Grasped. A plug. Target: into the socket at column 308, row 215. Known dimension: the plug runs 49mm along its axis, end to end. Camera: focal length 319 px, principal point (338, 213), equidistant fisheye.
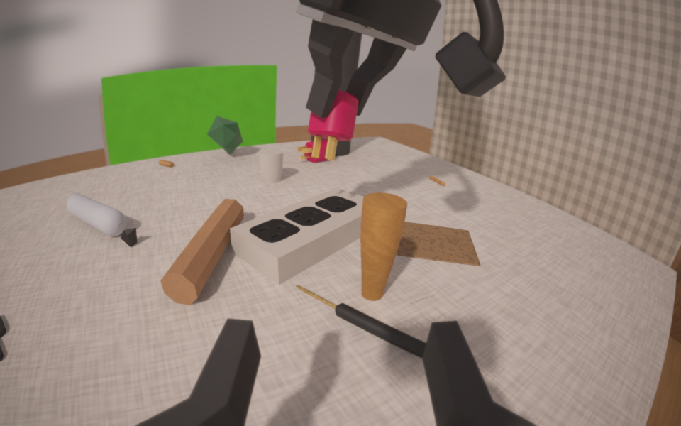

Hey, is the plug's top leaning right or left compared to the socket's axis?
right
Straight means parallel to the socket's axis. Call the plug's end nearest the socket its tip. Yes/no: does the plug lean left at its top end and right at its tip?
no
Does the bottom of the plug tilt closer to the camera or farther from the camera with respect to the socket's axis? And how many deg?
18.6° closer
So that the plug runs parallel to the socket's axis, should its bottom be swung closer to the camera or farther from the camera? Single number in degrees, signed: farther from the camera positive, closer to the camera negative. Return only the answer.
18.6
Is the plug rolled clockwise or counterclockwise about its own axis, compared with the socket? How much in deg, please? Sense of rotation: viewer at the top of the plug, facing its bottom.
0.9° counterclockwise
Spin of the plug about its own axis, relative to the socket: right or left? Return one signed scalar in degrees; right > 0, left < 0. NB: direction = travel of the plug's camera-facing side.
0.9
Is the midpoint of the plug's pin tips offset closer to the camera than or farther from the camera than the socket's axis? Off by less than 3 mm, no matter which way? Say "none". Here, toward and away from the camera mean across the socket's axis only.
none
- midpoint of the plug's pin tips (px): (326, 159)
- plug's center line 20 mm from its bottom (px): (330, 132)
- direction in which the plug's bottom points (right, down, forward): [-0.16, 0.98, 0.10]
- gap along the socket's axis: 44.8 mm
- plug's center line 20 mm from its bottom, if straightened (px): (327, 132)
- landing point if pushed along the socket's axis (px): (323, 215)
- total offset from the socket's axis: 12.0 mm
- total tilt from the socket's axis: 19.7°
